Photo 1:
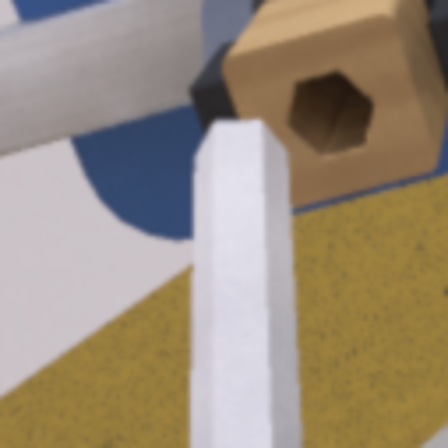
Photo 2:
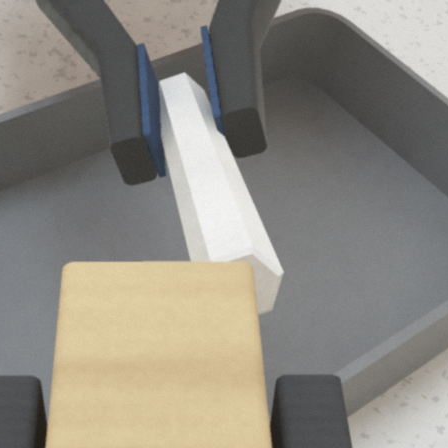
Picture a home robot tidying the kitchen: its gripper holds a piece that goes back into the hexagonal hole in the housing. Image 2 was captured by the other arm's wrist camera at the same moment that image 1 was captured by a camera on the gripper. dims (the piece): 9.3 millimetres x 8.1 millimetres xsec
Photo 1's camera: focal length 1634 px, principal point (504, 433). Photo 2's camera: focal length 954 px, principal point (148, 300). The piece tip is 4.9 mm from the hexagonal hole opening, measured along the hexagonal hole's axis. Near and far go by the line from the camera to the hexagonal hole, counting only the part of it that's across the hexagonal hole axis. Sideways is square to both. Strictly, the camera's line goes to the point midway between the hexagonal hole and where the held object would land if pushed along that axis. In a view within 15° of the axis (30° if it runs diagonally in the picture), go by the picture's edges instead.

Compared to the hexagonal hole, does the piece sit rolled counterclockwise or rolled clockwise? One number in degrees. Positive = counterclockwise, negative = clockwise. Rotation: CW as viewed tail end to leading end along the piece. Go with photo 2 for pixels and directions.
-17
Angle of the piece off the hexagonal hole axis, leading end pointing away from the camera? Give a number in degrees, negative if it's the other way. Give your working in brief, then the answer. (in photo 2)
Leading end at (242, 287)
50 mm back along its center line: (194, 144)
If it were straight, that would be at (219, 36)
The difference has a component of 94.2 px away from the camera
At about 5.73 px/mm, that's 94.2 / 5.73 = 16.4 mm
Its tail end leans asin(16.4 / 50) = 19° that way, so its leading end points towards the camera
So: -19
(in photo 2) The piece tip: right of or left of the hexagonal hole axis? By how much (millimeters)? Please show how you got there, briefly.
Leading end at (242, 287), hexagonal hole at (158, 322)
Gap along the axis ≈ 4.9 mm
Pushed straight in, it lands at (245, 321)
Its miss has a component of 87.1 px right
Scale that way ≈ 9.75 px/mm
Offset = 87.1 / 9.75 = 8.9 mm
So: Right, 8.9 mm
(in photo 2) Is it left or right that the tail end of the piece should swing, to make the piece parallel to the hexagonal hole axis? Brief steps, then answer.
Leading end at (242, 287)
50 mm back along its center line: (194, 144)
If it were straight, that would be at (219, 36)
The difference has a component of 29.3 px left
At about 6.79 px/mm, that's 29.3 / 6.79 = 4.3 mm
Its tail end leans asin(4.3 / 50) = 5° that way, so its leading end points right
So: Right
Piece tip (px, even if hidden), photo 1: (241, 151)
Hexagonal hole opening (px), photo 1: (330, 115)
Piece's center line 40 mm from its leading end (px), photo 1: (245, 428)
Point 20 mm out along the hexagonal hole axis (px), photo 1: (302, 178)
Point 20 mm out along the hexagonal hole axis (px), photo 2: (157, 195)
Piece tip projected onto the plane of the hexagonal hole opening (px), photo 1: (249, 136)
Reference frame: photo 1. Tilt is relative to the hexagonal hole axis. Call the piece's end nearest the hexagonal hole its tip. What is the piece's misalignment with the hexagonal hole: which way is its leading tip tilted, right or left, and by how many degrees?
Left, 16 degrees
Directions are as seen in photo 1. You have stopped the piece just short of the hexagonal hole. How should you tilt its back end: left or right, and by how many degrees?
Left, 16°
